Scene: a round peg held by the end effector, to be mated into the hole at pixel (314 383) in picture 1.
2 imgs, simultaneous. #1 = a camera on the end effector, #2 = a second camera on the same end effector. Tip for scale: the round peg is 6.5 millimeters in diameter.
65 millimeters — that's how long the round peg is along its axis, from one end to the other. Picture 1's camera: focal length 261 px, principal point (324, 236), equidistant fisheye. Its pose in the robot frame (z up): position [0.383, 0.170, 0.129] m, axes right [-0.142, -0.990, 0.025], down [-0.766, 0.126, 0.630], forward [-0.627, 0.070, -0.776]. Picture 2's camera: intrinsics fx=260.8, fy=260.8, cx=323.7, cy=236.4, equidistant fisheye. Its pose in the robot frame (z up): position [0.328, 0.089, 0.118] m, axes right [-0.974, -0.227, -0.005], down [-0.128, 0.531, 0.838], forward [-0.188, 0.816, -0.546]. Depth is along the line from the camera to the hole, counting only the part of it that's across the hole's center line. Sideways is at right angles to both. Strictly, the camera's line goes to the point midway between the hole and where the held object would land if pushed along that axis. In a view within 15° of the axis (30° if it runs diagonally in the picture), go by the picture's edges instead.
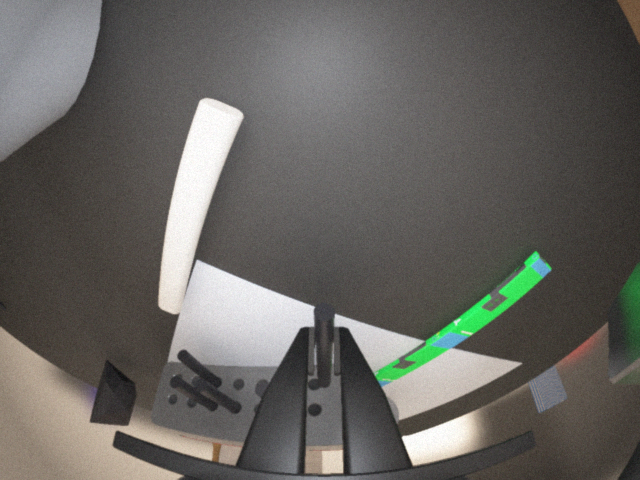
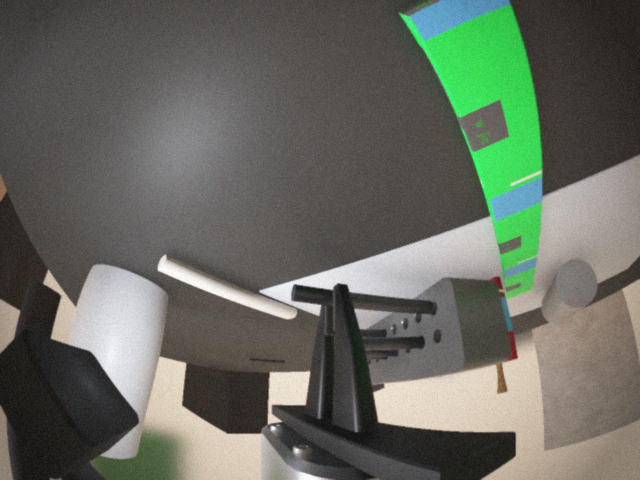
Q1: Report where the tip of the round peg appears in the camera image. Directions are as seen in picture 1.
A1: (324, 382)
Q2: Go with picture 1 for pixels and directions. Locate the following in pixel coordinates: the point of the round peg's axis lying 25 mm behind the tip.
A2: (324, 363)
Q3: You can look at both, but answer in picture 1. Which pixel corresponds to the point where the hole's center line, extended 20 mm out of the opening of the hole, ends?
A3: (306, 370)
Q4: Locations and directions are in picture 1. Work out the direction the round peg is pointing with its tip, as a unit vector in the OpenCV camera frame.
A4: [0.00, 0.77, 0.63]
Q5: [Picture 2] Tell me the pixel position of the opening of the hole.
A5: (432, 308)
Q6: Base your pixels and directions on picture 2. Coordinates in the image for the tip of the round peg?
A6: (428, 307)
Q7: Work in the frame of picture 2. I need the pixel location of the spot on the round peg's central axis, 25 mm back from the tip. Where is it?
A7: (385, 303)
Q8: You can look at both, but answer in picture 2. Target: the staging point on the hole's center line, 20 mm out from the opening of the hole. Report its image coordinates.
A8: (398, 307)
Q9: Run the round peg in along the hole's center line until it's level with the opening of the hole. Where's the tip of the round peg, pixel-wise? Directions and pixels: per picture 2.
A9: (440, 307)
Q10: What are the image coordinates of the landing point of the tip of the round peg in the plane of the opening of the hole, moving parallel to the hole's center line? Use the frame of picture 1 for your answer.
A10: (326, 386)
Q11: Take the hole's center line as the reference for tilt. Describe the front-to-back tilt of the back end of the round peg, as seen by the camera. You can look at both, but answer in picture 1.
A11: Leaning toward the camera
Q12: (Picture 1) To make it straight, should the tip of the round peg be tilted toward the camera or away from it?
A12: The tip should be tilted 4° toward the camera.
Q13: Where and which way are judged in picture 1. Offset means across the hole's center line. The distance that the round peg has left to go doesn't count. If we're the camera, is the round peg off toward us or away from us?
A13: toward us
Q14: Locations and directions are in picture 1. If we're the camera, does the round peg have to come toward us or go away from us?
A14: away from us
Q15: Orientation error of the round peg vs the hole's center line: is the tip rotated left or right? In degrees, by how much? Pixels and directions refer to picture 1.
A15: 7° left
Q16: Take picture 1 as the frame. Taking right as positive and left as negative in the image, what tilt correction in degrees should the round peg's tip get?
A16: 7°
